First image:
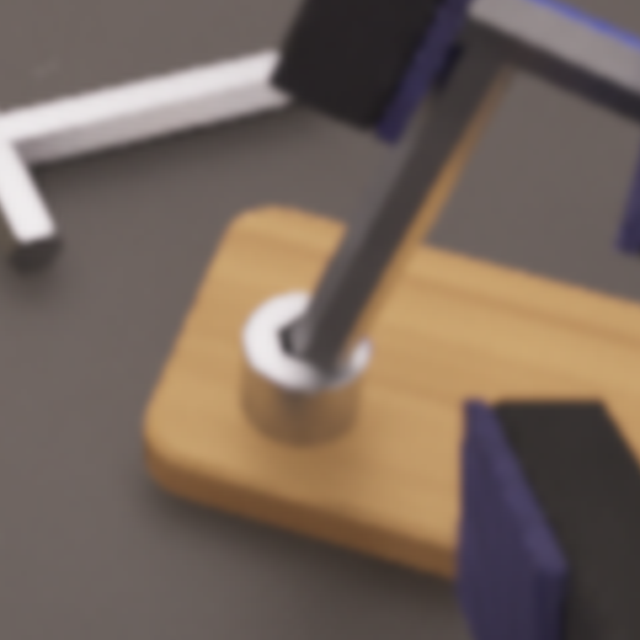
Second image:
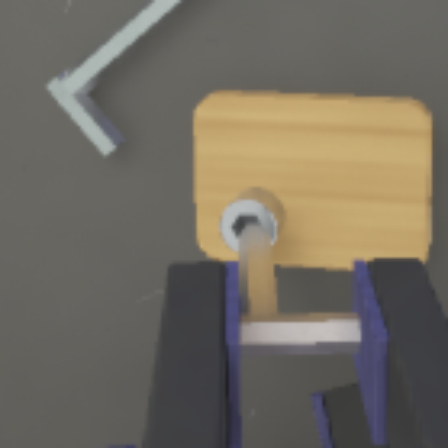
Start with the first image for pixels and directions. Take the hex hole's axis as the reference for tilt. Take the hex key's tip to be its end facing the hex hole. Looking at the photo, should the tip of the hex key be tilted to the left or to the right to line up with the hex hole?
To the right.

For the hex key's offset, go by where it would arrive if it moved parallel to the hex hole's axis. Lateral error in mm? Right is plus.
1.4 mm

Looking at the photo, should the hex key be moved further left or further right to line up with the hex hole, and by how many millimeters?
Further left, 1.4 mm

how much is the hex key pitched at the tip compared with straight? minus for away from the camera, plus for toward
-2°

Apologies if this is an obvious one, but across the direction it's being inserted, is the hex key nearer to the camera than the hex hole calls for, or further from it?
nearer

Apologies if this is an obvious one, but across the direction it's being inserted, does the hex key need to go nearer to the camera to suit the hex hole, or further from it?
further
